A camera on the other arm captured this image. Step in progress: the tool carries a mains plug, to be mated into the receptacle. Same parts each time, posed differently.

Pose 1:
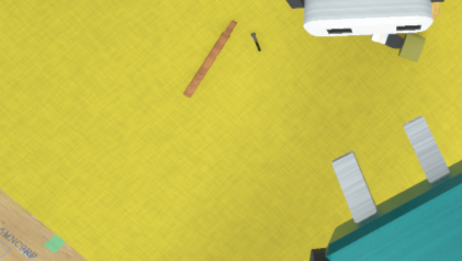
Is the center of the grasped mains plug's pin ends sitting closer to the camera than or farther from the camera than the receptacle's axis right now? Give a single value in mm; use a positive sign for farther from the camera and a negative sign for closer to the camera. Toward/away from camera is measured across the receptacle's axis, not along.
0.0
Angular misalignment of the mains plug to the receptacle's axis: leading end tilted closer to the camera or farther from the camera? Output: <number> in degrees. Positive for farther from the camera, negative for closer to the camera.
-4
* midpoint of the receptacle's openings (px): (374,29)
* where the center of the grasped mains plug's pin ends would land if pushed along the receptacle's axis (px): (374,29)

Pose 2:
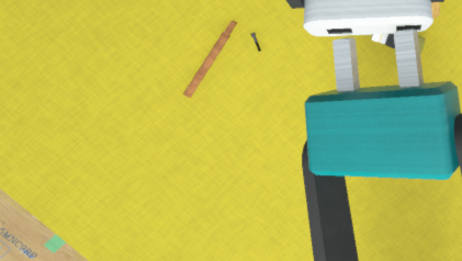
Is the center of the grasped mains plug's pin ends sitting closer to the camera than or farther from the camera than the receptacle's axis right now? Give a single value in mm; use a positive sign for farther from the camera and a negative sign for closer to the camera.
0.3
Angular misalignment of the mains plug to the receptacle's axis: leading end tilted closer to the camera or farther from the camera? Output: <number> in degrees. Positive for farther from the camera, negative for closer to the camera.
-14
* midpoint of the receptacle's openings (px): (374,29)
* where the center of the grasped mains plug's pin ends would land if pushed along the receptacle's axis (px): (373,29)

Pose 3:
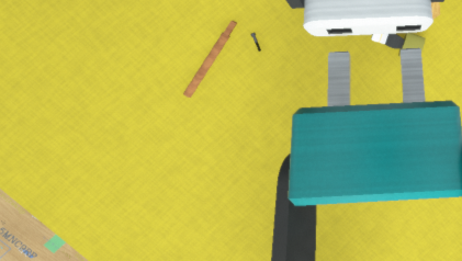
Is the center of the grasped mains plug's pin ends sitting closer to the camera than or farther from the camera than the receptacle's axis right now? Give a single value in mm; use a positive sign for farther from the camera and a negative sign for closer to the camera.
-0.1
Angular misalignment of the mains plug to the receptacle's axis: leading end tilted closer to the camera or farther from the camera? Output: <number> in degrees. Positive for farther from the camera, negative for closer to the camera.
0
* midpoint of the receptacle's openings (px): (374,29)
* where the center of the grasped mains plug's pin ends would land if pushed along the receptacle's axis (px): (374,29)

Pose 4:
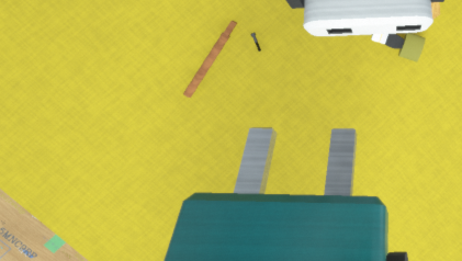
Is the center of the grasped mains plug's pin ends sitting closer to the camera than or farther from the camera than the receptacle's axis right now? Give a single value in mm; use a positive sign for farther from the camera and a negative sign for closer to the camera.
-4.7
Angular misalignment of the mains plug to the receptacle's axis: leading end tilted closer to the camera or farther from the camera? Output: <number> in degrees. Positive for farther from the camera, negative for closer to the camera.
14
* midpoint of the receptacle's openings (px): (374,29)
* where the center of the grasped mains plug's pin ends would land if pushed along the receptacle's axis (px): (308,25)

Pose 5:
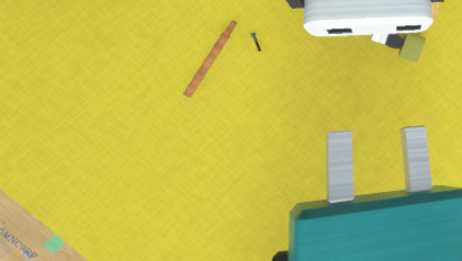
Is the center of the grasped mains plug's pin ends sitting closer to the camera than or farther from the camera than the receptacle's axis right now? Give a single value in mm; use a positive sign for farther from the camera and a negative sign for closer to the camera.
-2.1
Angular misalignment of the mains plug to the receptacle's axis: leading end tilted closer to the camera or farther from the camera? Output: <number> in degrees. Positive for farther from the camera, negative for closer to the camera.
0
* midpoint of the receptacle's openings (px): (374,29)
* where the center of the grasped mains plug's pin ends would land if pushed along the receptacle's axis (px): (373,27)

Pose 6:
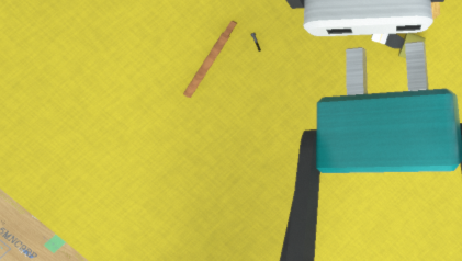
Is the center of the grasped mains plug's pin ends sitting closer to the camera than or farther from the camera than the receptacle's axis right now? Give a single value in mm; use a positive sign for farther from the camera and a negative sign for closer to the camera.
15.8
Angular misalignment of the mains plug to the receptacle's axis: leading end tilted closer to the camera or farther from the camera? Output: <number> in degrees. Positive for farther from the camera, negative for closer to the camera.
-5
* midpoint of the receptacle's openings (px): (374,29)
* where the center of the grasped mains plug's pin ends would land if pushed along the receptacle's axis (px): (384,42)
